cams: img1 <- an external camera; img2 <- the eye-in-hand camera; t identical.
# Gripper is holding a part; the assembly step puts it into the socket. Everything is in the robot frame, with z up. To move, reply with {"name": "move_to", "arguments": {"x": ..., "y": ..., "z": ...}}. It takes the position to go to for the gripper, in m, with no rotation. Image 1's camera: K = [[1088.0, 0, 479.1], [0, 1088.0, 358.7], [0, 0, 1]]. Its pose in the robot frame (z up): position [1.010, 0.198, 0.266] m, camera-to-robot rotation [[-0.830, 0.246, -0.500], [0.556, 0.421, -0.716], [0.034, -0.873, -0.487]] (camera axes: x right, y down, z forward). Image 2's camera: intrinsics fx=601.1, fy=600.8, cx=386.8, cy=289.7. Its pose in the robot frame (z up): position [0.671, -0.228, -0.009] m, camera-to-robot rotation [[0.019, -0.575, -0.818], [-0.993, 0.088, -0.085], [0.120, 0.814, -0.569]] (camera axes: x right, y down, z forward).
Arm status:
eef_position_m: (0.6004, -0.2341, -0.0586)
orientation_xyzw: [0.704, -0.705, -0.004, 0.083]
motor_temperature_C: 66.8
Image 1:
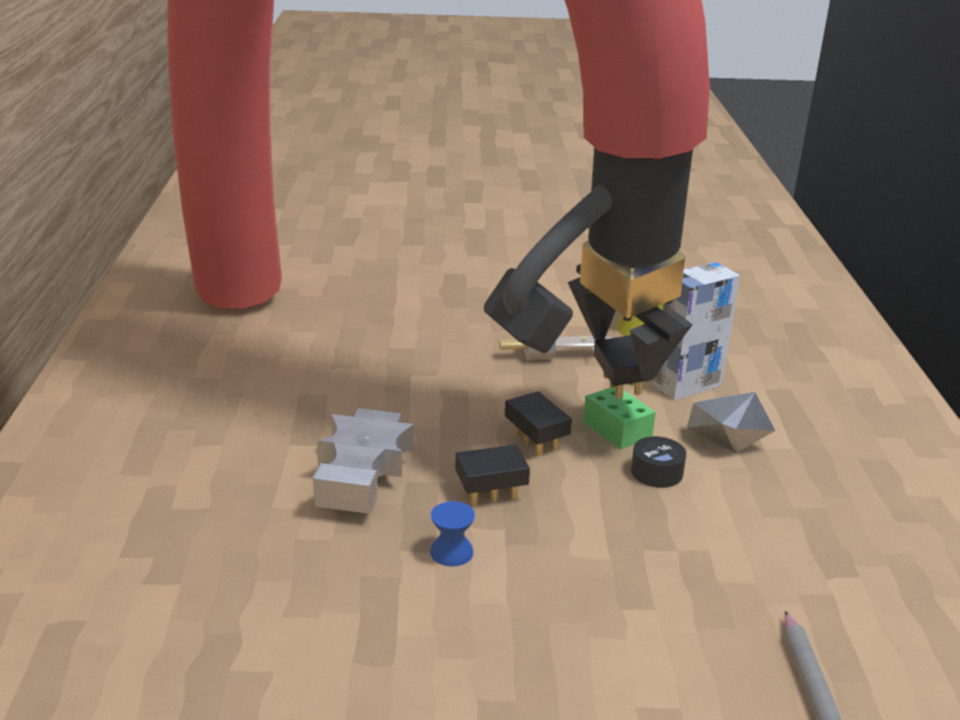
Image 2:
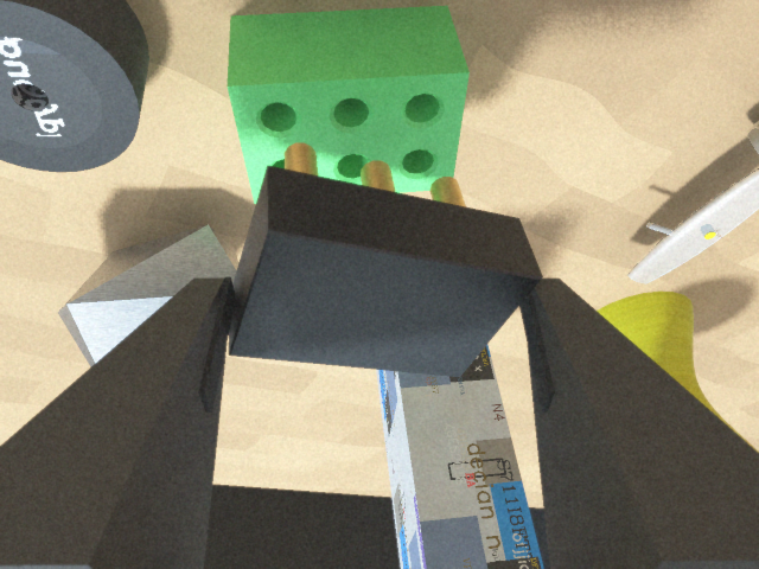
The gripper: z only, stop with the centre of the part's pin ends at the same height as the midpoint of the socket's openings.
{"name": "move_to", "arguments": {"x": 0.6004, "y": -0.2341, "z": -0.0721}}
